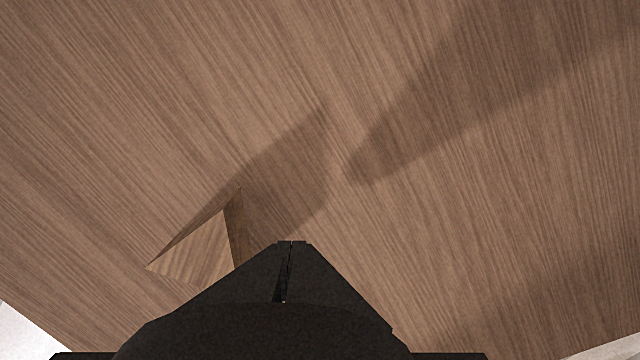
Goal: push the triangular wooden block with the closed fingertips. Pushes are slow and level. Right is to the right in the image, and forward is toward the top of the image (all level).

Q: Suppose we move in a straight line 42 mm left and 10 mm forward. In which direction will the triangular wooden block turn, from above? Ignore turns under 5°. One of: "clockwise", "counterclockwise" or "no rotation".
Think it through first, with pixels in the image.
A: The push goes from [292, 250] to [194, 232].
In the image, it goes mostly left.
The center of mass is at [213, 245]. Projected to the push's height, it's at [208, 254].
The push's line passes above the center of mass.
Pushing left, above the center of mass, turns it counterclockwise.
Answer: counterclockwise
